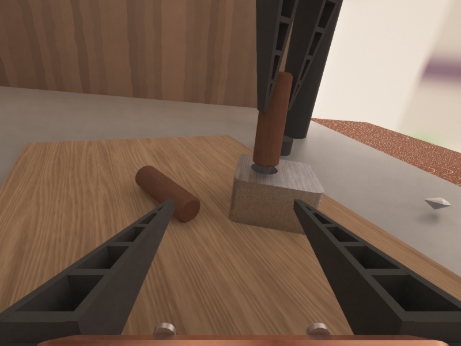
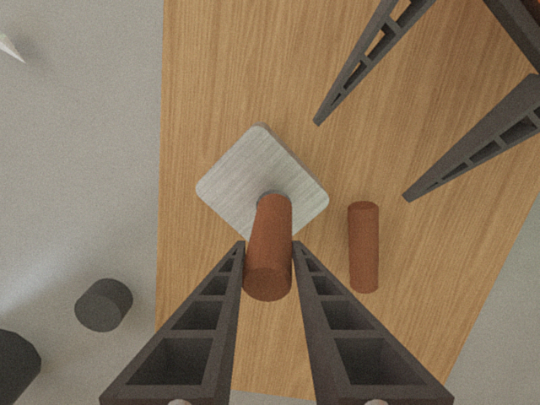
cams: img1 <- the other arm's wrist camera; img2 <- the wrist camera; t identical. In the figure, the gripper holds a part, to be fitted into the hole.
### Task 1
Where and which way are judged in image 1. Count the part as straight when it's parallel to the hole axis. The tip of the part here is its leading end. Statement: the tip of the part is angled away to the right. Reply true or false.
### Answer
true
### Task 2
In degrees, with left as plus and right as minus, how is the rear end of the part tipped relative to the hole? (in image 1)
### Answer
+3°
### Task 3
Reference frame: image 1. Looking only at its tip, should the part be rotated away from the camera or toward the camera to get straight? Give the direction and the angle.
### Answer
Away from the camera, 7°
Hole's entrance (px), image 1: [264, 168]
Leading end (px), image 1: [265, 163]
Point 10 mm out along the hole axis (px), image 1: [266, 158]
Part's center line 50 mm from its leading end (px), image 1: [273, 105]
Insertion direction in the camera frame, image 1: [-0.12, 0.90, 0.42]
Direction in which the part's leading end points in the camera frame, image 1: [-0.09, 0.95, 0.30]
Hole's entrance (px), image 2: [273, 206]
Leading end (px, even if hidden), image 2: [274, 208]
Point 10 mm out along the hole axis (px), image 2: [273, 212]
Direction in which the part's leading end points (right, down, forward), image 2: [0.09, -0.44, 0.89]
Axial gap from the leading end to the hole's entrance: 0.50 cm
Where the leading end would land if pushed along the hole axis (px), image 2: [274, 205]
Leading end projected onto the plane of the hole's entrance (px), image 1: [264, 169]
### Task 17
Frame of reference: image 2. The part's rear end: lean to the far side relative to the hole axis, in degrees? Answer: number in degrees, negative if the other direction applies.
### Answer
6
